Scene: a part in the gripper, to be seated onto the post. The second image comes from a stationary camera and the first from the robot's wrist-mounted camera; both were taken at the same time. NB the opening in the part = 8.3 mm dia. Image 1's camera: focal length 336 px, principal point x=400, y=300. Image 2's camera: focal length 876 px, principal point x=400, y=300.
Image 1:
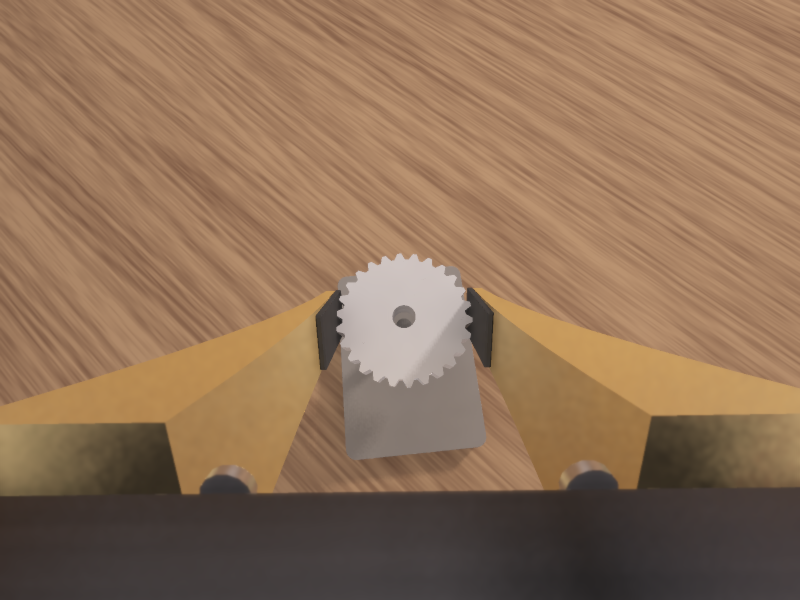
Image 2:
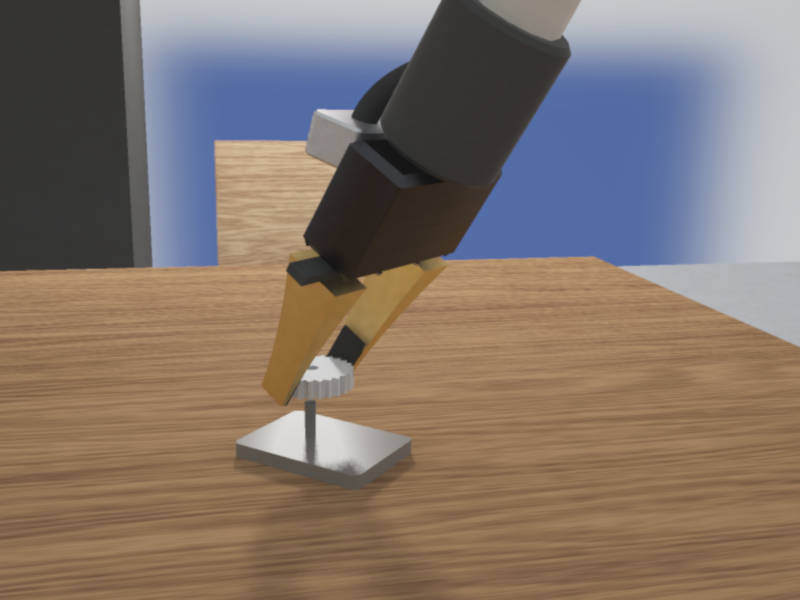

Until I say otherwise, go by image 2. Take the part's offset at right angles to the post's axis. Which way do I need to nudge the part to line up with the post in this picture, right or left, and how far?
Left, 0.7 mm

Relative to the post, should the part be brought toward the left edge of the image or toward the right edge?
It should be brought toward the left edge.

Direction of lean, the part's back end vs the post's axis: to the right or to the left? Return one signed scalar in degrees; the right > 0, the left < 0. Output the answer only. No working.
0
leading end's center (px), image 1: x=404, y=322
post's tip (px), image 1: x=403, y=326
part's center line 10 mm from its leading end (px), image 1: x=403, y=316
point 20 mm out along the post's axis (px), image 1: x=403, y=314
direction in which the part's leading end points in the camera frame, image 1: [0.02, 0.28, 0.96]
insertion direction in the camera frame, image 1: [0.02, 0.28, 0.96]
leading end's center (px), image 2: x=311, y=385
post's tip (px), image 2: x=310, y=401
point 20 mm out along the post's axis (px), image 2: x=310, y=369
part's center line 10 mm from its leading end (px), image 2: x=311, y=368
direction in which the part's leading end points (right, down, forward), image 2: [-0.02, 0.97, 0.24]
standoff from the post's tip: 10.3 mm
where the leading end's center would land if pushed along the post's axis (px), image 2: x=311, y=402
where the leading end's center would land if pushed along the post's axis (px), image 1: x=404, y=328
